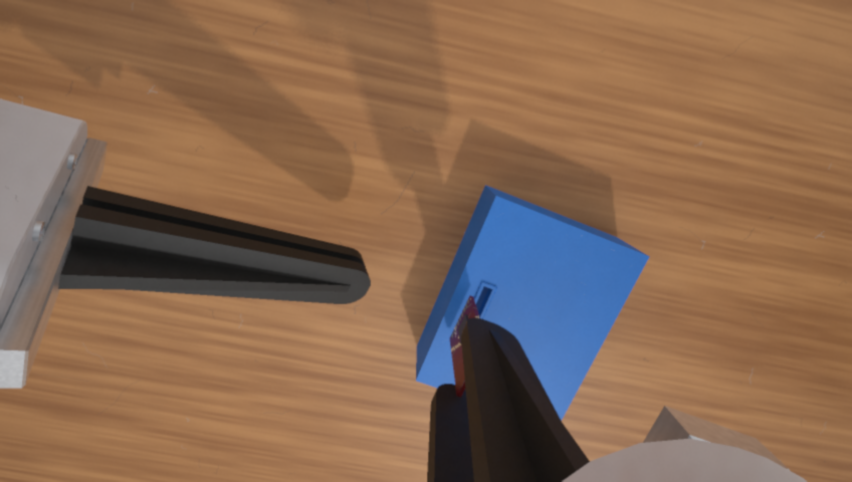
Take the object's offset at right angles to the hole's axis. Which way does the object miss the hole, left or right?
left
